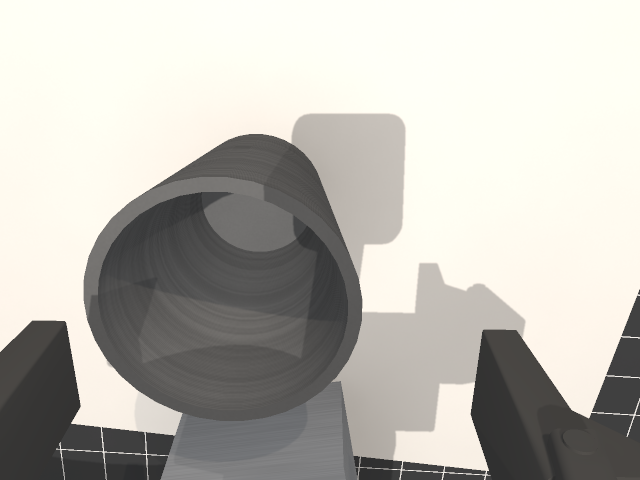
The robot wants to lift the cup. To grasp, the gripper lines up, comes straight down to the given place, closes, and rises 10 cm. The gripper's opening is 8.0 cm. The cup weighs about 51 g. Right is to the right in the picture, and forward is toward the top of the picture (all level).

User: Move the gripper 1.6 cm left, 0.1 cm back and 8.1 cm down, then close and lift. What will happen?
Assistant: It's held firmly, and lifts cleanly.

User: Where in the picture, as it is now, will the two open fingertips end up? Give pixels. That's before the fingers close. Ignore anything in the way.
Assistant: [120, 220] and [369, 225]

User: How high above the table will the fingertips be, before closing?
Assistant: 3.0 cm
